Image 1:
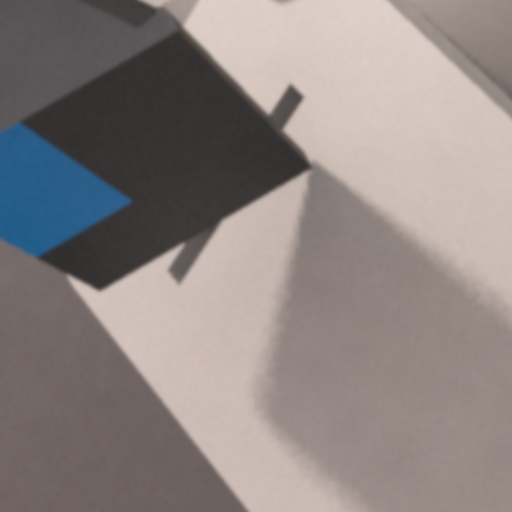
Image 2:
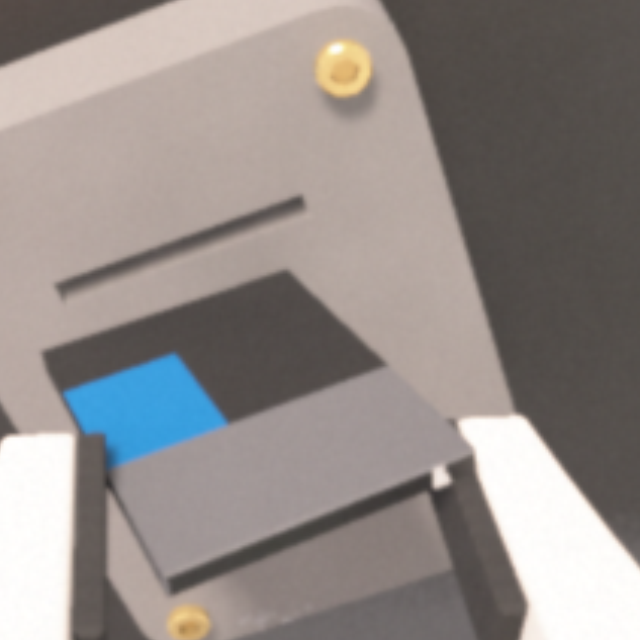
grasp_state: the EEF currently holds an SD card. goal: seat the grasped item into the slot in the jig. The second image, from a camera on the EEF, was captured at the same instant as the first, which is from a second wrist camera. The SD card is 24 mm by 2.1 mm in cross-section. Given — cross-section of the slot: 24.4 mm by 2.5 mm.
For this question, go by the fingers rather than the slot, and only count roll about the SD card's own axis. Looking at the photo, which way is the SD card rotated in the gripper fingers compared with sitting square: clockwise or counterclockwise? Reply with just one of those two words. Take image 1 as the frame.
counterclockwise
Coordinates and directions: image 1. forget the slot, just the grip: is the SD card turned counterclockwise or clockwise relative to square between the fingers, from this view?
counterclockwise
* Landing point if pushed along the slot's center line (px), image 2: (166, 292)
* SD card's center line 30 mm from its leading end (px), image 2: (315, 505)
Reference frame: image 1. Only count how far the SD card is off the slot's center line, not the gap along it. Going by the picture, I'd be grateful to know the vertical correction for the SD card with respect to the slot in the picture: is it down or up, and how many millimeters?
Up, 4.3 mm
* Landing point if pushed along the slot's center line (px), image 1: (238, 232)
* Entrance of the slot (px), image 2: (181, 250)
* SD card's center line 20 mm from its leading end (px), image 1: (30, 93)
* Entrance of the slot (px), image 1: (233, 187)
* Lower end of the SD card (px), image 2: (168, 317)
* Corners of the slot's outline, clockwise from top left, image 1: (290, 82), (304, 97), (179, 285), (167, 270)
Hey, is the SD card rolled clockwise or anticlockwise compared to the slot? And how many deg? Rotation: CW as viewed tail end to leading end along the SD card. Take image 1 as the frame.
Clockwise, 13 degrees
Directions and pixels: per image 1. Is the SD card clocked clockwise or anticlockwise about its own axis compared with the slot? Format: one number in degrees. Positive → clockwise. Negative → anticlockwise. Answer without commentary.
13
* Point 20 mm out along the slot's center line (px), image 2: (195, 386)
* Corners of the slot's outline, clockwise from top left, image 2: (53, 283), (301, 194), (310, 216), (64, 304)
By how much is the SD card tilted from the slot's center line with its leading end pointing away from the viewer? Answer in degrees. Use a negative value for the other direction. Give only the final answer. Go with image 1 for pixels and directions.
8
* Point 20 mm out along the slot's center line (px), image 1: (27, 116)
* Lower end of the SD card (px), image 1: (204, 222)
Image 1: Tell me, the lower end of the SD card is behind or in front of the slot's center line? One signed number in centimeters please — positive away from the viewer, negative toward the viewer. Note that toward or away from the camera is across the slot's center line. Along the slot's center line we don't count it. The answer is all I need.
-0.22
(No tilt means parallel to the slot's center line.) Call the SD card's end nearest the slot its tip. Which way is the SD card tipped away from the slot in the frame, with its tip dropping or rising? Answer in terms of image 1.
dropping
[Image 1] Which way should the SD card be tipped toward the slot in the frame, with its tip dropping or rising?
rising
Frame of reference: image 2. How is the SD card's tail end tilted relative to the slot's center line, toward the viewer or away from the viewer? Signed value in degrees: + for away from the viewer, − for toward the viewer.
-6
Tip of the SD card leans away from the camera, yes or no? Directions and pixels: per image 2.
Yes
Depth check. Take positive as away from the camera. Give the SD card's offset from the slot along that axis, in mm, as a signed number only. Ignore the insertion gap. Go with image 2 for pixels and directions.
+4.5
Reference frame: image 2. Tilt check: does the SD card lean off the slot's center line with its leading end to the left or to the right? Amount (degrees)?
Left, 18 degrees
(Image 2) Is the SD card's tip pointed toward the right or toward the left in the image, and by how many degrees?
Toward the left, 18°
